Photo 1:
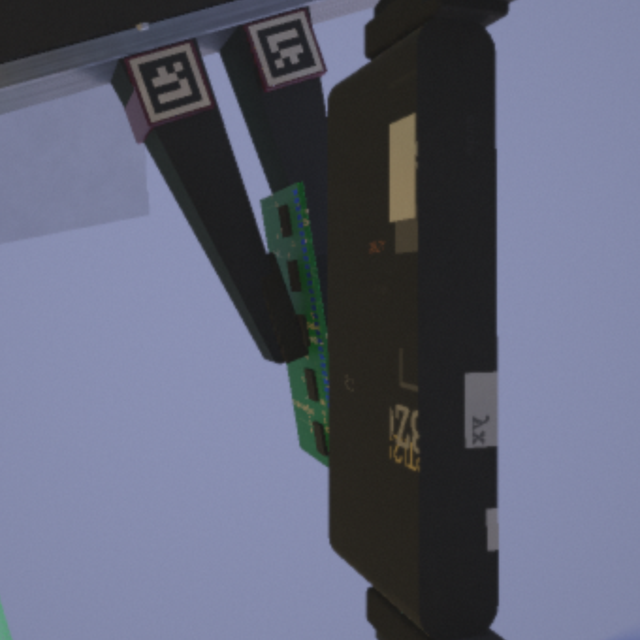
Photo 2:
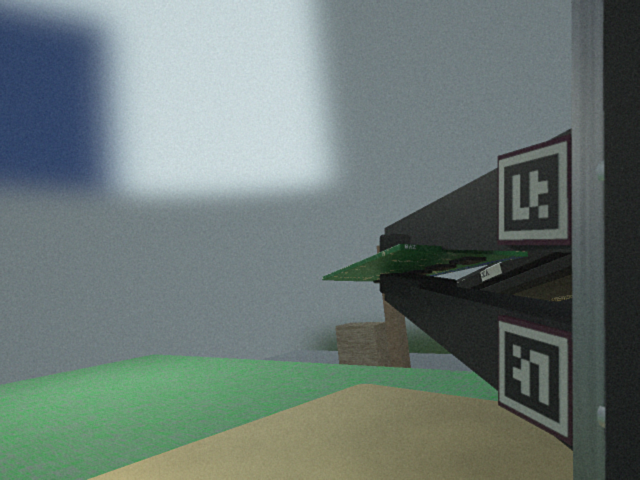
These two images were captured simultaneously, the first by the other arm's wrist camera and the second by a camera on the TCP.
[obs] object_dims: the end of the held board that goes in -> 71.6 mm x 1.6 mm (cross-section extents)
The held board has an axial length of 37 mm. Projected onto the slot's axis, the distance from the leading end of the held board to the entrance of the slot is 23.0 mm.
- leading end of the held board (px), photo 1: [323, 331]
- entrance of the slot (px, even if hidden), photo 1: [353, 301]
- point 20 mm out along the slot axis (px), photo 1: [319, 300]
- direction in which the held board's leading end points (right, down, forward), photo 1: [0.24, -0.01, -0.97]
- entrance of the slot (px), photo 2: [523, 269]
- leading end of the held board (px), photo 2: [452, 270]
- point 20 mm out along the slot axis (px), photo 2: [473, 269]
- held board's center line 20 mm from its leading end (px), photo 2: [399, 268]
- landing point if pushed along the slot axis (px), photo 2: [507, 269]
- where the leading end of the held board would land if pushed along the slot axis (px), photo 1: [363, 337]

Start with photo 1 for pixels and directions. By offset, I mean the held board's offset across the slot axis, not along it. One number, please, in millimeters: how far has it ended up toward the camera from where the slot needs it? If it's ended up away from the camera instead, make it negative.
-3 mm

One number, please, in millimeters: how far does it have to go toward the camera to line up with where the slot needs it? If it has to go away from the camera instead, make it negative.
+3 mm

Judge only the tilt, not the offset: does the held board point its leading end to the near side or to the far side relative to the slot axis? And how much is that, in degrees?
3° to the near side

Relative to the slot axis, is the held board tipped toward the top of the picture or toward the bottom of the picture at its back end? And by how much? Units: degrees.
0°

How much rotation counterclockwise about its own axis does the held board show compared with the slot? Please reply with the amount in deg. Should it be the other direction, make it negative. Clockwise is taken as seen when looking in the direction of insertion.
-9

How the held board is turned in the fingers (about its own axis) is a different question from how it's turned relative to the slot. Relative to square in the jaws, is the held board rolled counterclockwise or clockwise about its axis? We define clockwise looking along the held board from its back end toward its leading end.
counterclockwise
